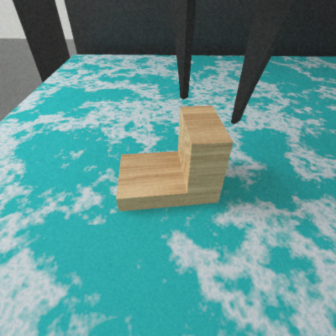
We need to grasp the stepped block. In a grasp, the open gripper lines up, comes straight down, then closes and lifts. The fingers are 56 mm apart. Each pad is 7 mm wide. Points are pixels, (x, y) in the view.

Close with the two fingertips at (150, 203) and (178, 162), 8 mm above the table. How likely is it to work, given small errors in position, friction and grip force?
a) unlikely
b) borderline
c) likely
a
